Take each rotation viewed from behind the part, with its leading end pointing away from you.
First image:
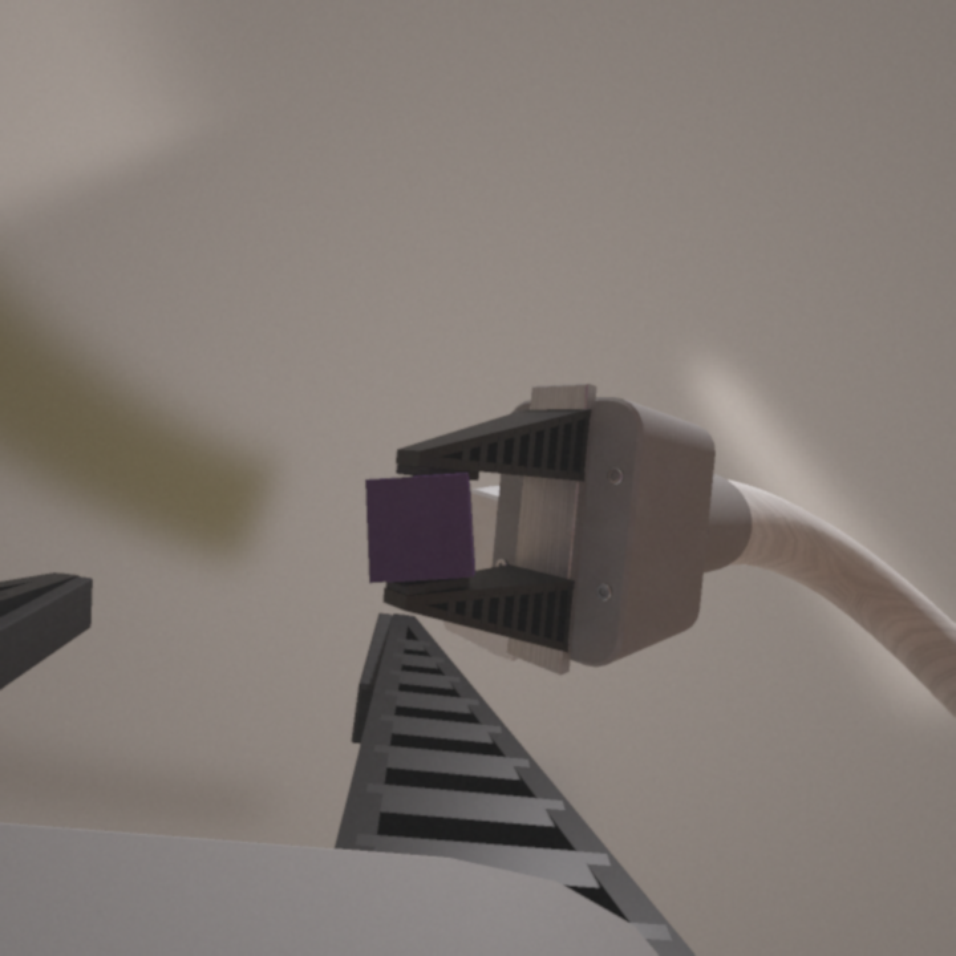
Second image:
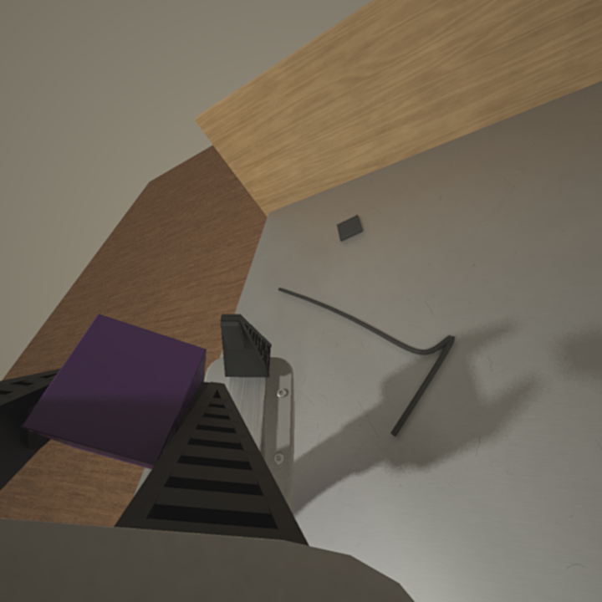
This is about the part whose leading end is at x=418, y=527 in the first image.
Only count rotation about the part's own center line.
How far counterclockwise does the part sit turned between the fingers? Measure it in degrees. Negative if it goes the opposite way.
-9
